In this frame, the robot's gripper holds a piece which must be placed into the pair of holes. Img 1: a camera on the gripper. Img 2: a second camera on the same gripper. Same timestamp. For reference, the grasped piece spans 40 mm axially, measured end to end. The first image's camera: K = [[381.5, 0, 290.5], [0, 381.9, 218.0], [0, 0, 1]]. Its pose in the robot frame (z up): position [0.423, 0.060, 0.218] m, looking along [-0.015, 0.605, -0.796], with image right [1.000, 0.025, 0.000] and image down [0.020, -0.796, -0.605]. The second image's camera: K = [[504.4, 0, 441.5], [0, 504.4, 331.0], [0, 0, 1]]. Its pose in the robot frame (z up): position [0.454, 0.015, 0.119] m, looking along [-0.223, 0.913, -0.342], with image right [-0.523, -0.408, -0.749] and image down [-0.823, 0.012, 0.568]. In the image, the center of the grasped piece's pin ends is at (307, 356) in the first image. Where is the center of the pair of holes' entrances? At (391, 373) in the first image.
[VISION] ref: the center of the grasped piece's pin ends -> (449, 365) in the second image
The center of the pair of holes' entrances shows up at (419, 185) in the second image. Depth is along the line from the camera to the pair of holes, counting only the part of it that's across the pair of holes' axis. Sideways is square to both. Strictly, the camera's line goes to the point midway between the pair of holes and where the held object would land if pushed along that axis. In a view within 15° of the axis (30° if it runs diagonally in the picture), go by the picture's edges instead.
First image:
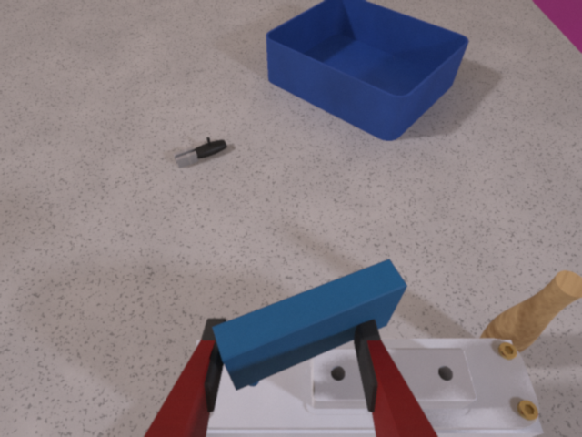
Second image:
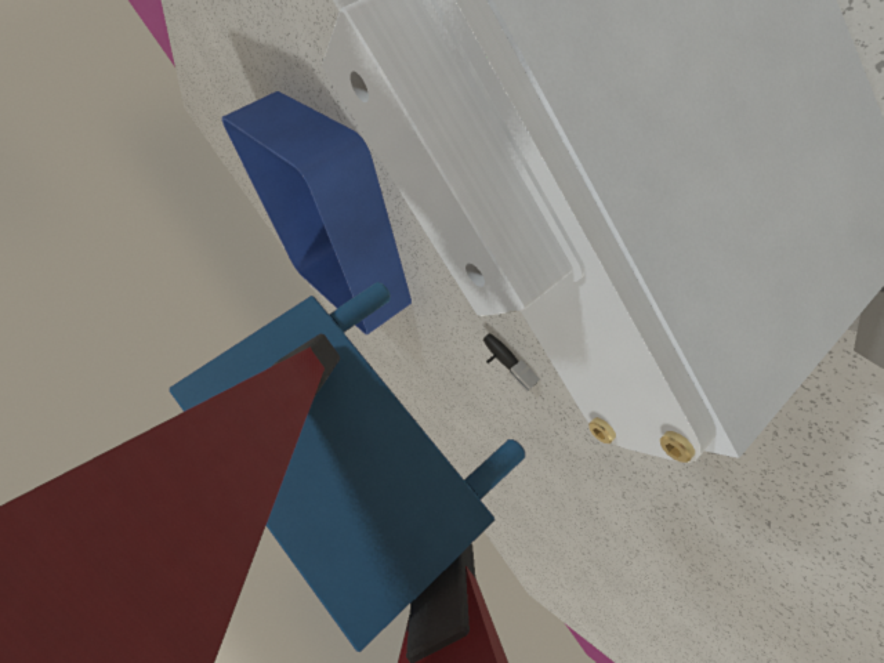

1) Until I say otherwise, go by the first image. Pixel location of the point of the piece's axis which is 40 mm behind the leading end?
(313, 305)

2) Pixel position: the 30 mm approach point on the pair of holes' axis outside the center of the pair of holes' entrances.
(413, 344)

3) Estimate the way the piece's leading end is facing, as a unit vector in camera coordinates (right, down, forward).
[0.00, 0.61, 0.80]

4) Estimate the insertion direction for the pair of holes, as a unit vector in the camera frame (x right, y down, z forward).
[0.00, 0.61, 0.80]

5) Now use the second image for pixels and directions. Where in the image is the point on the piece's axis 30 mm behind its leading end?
(315, 472)

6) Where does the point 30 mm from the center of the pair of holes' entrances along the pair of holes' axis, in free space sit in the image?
(276, 272)

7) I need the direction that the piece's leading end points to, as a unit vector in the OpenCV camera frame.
[0.75, -0.57, 0.34]

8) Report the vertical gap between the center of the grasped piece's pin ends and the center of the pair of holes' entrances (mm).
13.5 mm

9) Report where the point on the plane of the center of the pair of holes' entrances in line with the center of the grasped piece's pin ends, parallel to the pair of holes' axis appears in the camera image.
(500, 324)

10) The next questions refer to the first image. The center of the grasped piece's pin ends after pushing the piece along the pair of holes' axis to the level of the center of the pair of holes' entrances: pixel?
(306, 368)

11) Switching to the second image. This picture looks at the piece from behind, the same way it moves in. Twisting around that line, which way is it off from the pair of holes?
Counterclockwise.

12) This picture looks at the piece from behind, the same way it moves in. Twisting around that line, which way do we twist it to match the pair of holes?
Clockwise.

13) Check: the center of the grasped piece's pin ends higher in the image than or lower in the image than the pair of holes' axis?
lower

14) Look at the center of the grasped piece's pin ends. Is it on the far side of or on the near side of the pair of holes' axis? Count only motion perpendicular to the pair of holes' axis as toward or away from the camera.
far side

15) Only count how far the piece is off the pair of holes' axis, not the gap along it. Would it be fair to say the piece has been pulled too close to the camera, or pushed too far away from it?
pushed

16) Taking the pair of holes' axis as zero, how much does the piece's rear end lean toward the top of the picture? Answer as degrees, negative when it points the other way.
0

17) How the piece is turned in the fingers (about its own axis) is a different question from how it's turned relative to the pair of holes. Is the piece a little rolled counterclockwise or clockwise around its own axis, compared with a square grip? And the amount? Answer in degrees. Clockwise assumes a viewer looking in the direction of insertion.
counterclockwise, 23°
